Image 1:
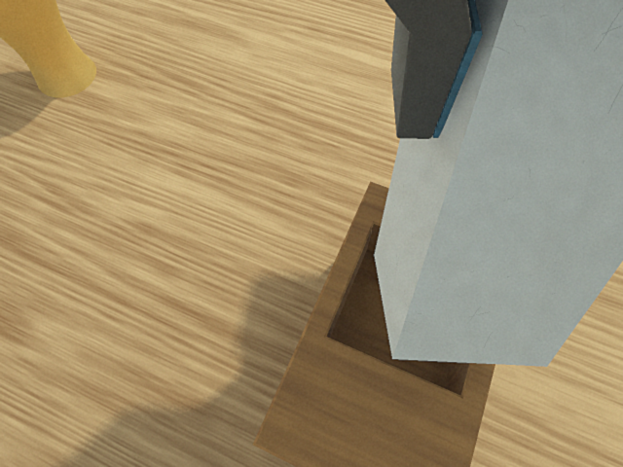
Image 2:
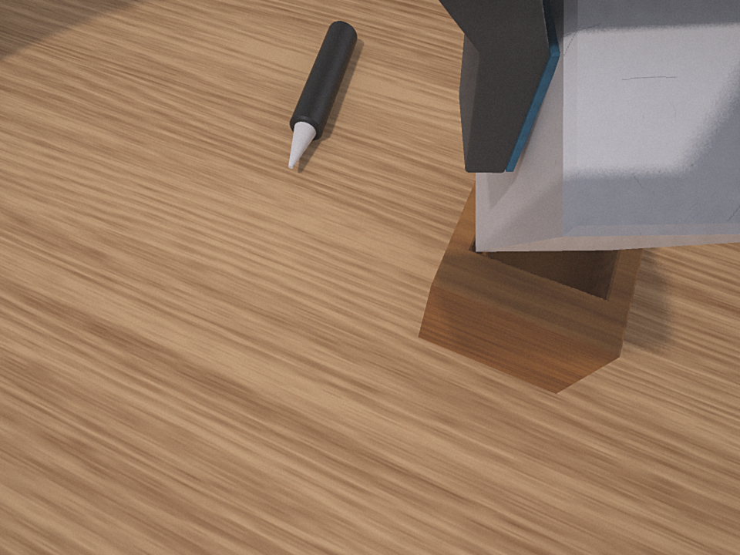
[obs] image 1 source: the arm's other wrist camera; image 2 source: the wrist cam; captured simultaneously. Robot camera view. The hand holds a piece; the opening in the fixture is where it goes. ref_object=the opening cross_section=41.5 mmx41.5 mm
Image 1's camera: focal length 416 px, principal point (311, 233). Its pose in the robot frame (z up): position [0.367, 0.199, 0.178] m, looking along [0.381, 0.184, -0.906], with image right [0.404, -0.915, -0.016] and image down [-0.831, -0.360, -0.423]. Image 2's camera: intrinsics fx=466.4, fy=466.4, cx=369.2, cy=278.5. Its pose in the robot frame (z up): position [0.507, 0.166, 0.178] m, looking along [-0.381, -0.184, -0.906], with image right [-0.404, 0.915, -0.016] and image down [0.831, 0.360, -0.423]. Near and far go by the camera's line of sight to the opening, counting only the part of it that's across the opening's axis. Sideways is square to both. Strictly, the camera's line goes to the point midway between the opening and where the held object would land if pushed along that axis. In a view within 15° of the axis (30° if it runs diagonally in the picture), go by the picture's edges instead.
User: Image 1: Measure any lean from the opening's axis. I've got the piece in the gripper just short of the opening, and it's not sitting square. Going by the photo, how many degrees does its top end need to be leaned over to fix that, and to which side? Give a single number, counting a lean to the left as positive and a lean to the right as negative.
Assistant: 5.1°
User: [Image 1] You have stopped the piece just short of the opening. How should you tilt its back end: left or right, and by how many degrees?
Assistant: Left, 5.1°
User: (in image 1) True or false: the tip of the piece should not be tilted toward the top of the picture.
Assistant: False
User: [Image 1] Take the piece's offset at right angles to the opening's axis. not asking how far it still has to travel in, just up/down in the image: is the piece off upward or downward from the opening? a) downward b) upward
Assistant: a
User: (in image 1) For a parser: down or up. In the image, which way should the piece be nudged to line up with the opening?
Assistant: up
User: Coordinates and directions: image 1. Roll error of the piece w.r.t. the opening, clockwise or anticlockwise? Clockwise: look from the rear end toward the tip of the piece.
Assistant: Anticlockwise
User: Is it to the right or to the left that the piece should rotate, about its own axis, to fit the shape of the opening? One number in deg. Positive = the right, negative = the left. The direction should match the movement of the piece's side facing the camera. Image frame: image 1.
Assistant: -22.7
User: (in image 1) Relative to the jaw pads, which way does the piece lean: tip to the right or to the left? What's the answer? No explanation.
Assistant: Left
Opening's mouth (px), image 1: (413, 301)
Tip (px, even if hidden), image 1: (448, 306)
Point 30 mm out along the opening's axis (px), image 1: (439, 267)
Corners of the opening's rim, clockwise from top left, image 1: (374, 222), (496, 268), (461, 395), (326, 336)
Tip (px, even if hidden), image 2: (540, 186)
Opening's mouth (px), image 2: (554, 219)
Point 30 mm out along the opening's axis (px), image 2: (594, 156)
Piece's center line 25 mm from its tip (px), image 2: (567, 170)
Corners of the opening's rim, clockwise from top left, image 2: (509, 151), (633, 190), (606, 299), (470, 249)
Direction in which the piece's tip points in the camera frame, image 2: [0.10, -0.04, 0.99]
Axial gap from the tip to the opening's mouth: 10.9 mm
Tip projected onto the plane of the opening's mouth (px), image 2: (529, 207)
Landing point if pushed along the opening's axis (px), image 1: (438, 316)
